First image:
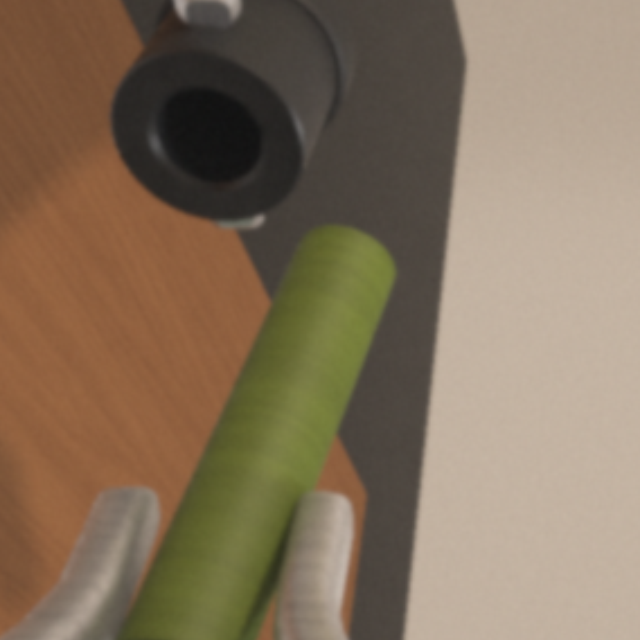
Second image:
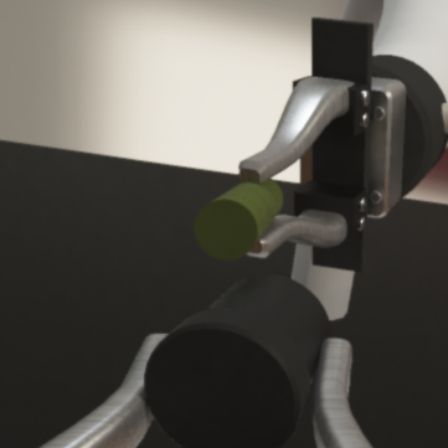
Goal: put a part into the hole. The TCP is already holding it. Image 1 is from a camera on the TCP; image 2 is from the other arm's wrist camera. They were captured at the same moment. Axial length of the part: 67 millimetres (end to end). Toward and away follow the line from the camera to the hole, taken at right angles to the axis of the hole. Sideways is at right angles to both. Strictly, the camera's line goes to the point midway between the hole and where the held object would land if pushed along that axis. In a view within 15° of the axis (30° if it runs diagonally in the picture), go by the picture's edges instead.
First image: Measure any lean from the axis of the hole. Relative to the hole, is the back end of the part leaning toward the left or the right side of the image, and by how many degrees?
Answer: Toward the left side, 1.9 degrees
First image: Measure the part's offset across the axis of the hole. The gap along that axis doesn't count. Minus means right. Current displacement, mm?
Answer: -24.5 mm
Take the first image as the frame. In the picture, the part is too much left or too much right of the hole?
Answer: Too much right
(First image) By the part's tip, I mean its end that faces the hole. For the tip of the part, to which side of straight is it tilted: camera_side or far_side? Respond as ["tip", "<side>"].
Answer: ["tip", "camera_side"]
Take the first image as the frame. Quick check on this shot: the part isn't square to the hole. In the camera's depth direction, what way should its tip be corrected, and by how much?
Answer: Away from the camera, 13.1°
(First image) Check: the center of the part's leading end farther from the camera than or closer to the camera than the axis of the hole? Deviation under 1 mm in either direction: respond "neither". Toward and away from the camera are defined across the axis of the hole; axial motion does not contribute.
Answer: farther
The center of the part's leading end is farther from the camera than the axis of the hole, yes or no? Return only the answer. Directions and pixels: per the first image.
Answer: yes
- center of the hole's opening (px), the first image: [207, 140]
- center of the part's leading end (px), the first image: [346, 263]
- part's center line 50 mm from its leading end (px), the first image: [227, 547]
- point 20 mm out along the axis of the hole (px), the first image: [167, 211]
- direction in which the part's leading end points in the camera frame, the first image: [0.15, -0.74, 0.65]
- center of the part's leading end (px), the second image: [226, 230]
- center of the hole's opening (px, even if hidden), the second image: [274, 328]
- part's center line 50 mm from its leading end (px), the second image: [253, 204]
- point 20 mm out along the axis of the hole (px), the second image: [297, 299]
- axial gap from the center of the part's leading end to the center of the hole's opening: 0.0080 m
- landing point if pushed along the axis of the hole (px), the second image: [213, 239]
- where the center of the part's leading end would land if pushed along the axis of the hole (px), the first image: [355, 234]
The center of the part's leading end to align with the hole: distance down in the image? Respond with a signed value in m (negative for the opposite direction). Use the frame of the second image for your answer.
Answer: 0.0218
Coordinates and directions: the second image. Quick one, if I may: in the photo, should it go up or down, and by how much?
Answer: Down, 21.8 mm
